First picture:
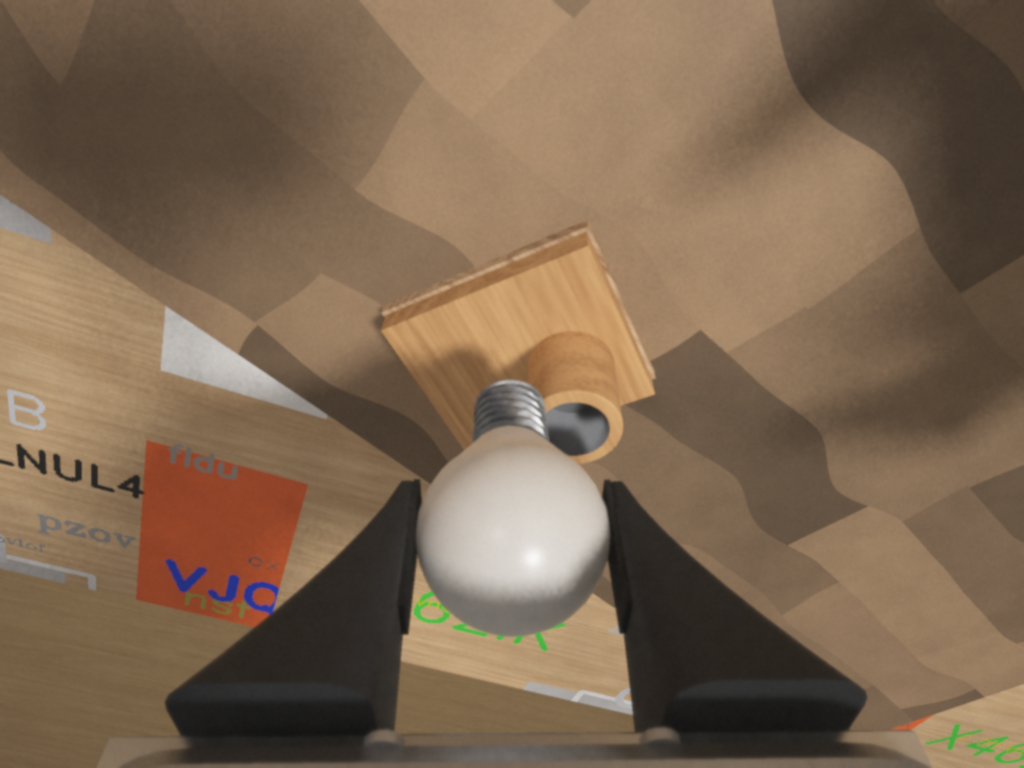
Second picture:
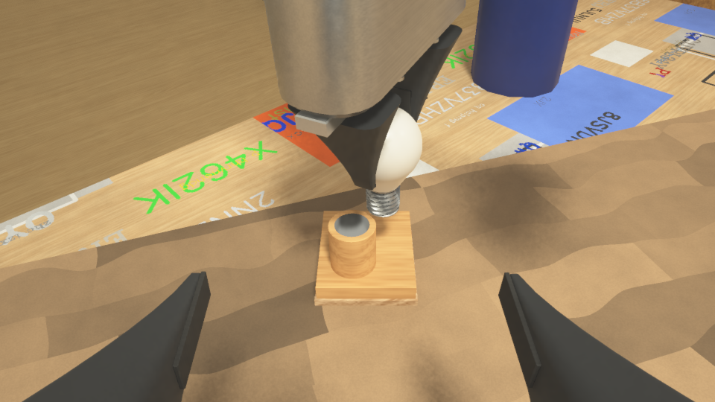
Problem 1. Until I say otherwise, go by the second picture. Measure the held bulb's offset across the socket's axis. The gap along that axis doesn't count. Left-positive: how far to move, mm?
15.7 mm
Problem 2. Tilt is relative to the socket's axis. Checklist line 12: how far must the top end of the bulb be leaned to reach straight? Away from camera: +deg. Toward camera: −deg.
3°
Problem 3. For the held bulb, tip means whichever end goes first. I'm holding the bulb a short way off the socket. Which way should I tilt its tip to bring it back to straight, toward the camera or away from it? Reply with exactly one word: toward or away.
toward
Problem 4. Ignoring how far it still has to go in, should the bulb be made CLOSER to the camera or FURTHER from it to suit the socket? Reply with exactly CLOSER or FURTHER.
CLOSER
